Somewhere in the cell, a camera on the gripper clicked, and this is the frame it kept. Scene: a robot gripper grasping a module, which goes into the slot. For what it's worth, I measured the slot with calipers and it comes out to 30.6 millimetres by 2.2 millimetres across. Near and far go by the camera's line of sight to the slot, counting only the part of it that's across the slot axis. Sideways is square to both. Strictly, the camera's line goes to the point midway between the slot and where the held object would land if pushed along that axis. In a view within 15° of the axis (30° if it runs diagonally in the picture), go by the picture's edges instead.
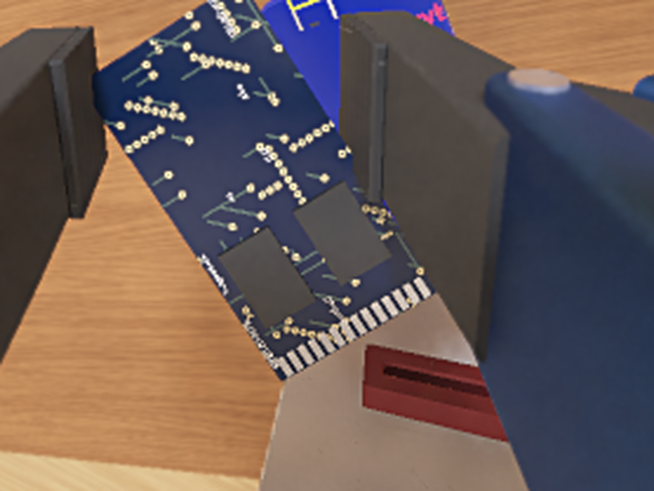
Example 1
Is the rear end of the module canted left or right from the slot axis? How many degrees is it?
31° left

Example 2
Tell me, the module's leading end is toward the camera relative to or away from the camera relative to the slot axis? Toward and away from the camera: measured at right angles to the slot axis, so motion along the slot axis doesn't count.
toward

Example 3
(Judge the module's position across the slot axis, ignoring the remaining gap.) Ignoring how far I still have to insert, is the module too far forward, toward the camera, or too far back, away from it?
It's too far forward.

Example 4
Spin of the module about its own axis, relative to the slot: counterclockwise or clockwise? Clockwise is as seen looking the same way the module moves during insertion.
counterclockwise

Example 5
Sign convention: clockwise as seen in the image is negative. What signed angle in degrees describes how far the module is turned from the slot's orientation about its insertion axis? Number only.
20

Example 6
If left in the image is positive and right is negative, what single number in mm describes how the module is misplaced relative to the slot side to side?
+19 mm

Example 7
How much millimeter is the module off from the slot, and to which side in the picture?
19 mm to the left
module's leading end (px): (358, 334)
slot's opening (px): (474, 387)
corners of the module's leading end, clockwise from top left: (281, 375), (436, 286), (439, 292), (281, 383)
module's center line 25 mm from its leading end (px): (278, 212)
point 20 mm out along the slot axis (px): (483, 292)
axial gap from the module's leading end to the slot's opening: 15 mm
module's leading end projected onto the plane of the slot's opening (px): (357, 405)
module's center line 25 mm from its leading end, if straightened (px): (362, 200)
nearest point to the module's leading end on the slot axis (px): (481, 317)
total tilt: 31°
